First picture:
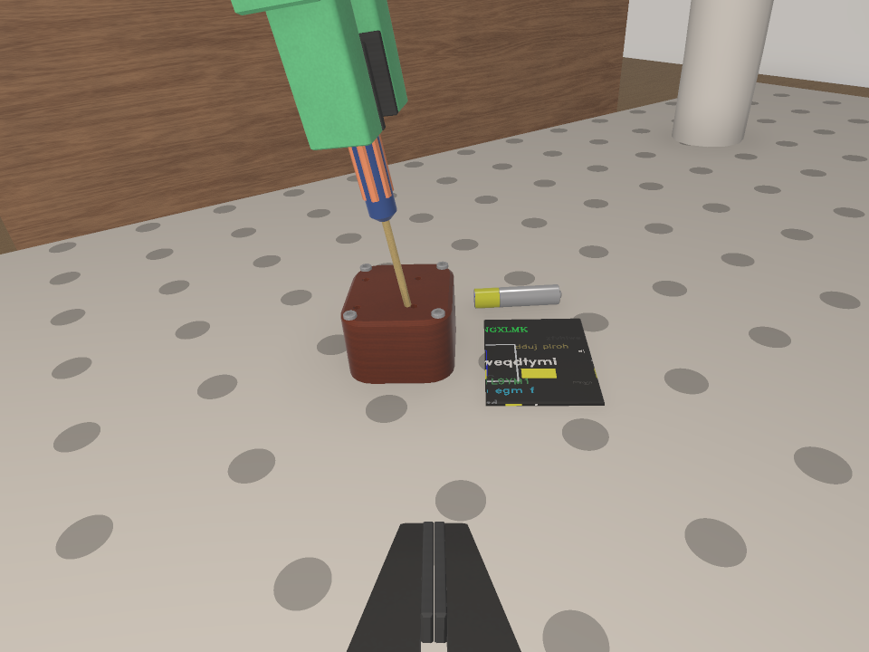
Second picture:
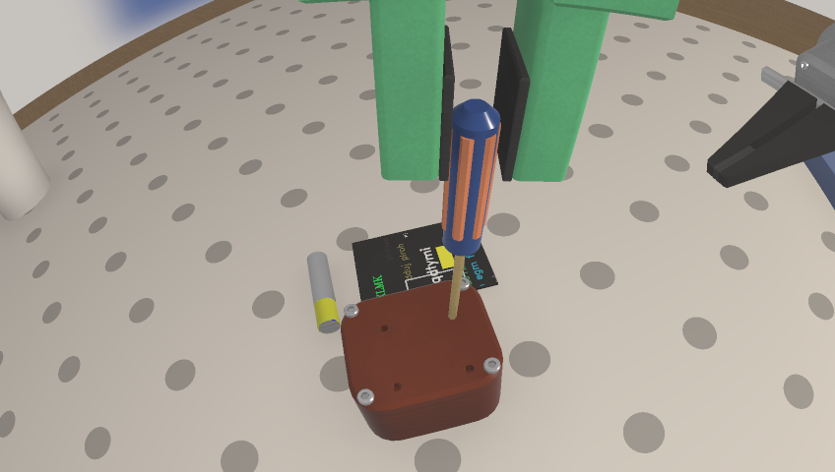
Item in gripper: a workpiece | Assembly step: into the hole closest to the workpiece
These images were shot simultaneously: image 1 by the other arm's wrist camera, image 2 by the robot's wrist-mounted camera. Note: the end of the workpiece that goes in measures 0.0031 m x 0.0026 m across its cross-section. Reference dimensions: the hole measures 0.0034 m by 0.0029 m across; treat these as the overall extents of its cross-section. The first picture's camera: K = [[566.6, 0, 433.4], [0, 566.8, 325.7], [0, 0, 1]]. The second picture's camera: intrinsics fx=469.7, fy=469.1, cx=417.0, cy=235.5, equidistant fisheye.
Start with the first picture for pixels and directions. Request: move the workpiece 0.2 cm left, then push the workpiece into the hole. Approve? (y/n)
No. That move goes the wrong way. Swing the workpiece's back end 8 degrees right and 4 degrees farther from the camera, pivoting on its leading end. Twist it 13 degrees counterclockwise, as seen from its back end. Move the workpiece 0.2 cm right. Then push it straight in.
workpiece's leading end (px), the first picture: (408, 305)
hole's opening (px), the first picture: (413, 306)
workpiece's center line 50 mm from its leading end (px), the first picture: (379, 199)
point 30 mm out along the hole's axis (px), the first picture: (407, 241)
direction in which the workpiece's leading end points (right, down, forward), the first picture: [0.19, 0.78, 0.60]
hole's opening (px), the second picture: (450, 312)
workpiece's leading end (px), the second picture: (452, 316)
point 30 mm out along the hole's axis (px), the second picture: (444, 257)
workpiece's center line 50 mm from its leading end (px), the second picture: (463, 228)
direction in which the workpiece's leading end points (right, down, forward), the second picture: [0.00, 0.63, 0.78]
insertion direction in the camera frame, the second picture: [0.11, 0.70, 0.71]
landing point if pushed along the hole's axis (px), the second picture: (452, 317)
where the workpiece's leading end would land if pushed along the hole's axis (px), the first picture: (408, 306)
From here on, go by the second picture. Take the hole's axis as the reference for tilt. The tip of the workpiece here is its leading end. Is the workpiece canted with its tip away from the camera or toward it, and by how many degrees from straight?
Tip away from the camera, 6°
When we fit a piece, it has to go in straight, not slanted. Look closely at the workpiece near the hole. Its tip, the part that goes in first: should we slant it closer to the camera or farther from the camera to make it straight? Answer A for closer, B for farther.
A
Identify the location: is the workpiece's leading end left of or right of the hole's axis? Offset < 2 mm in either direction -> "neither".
neither
